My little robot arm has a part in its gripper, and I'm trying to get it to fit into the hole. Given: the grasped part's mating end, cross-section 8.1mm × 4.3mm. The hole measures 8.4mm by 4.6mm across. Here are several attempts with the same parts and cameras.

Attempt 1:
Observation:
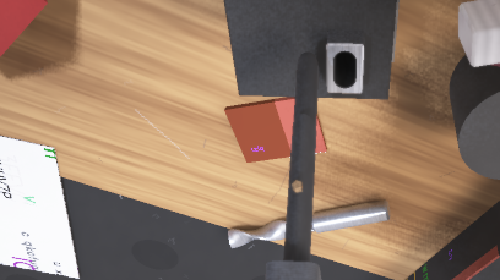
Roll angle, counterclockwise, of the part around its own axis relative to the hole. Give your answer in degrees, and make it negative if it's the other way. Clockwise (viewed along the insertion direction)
0

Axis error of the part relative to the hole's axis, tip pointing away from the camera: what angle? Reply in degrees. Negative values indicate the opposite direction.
-22

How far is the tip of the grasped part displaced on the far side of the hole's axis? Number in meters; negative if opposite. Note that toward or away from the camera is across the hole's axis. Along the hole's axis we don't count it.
-0.002

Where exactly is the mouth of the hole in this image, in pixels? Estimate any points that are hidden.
(344, 70)

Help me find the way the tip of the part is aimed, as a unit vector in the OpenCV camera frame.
[0.03, -0.94, 0.34]

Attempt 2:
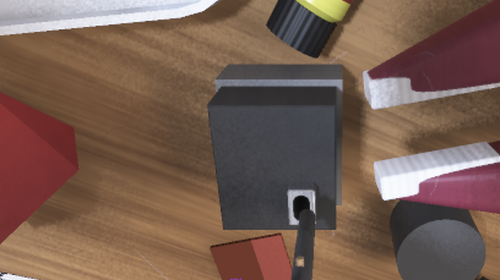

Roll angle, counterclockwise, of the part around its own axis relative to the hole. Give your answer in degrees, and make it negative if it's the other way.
0

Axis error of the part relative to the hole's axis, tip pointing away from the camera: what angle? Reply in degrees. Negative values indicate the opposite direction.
0

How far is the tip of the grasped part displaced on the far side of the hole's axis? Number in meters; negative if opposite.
-0.002

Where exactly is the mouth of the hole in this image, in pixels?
(301, 208)

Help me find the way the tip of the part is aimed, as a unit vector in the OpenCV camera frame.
[0.00, -0.52, 0.86]

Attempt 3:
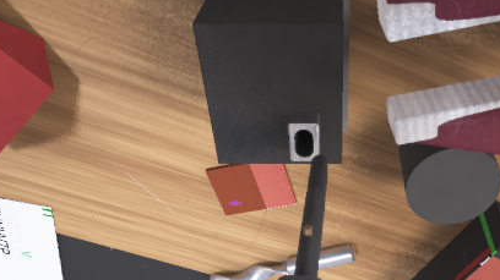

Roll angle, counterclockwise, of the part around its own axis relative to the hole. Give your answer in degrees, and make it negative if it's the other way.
0

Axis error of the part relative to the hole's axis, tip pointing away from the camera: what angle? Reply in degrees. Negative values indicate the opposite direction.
-2

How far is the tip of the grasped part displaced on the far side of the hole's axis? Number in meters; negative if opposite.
0.001

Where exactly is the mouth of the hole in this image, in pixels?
(304, 143)

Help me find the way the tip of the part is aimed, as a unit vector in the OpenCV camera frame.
[0.05, -0.70, 0.71]

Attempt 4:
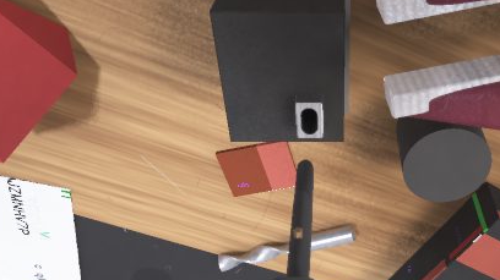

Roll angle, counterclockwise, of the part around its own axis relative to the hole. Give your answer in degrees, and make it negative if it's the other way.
0

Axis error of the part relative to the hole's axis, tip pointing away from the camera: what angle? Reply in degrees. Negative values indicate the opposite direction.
0

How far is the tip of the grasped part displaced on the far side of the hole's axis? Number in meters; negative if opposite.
0.000

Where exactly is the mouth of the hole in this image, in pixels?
(309, 121)

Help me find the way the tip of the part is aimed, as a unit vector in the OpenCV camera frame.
[0.00, -0.69, 0.73]

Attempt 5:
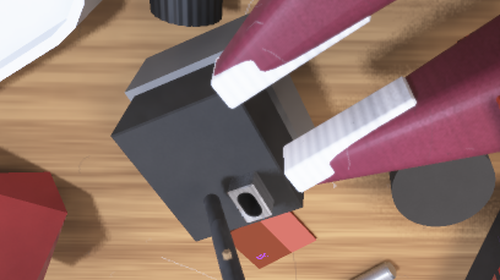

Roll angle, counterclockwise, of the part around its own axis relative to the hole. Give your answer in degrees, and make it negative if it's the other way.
-19

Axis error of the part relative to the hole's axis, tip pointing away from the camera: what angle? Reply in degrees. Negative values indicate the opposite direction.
12

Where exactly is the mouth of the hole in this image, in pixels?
(249, 204)

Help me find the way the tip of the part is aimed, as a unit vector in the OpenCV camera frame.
[-0.32, -0.57, 0.76]

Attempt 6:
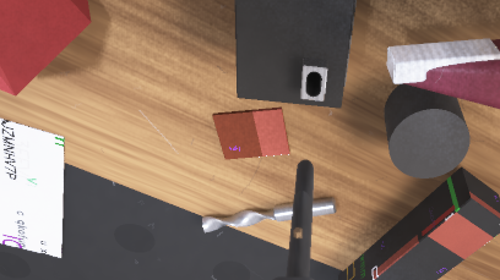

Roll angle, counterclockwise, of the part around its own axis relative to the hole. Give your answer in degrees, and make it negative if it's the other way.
6

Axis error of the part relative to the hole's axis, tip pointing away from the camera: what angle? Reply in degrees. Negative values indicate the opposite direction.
0

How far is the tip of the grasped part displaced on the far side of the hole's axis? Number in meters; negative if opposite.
0.001

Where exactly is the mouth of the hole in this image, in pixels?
(313, 84)

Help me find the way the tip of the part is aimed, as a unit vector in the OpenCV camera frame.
[0.00, -0.69, 0.73]

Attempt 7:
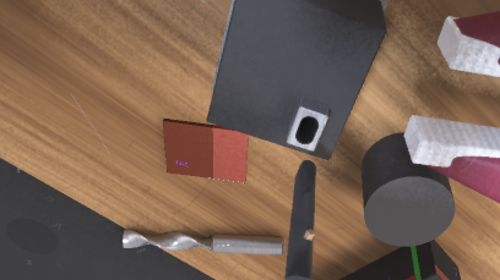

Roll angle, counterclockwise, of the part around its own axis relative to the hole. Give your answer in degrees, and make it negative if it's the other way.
-1

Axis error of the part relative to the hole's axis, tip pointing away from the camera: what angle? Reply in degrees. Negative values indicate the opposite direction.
0

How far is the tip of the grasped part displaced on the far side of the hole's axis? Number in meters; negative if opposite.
0.006

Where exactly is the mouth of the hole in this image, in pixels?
(307, 130)

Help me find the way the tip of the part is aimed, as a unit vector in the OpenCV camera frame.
[0.00, -0.69, 0.73]

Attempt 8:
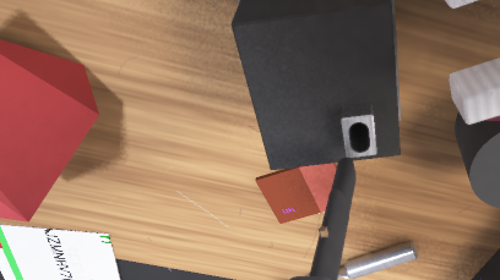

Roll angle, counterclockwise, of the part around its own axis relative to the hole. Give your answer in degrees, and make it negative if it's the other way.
2

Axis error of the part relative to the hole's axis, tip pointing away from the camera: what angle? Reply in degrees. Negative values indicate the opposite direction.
-1

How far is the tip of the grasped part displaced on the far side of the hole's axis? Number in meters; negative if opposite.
0.008

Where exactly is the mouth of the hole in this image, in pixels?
(359, 137)

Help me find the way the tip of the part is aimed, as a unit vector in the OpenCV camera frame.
[0.14, -0.69, 0.71]
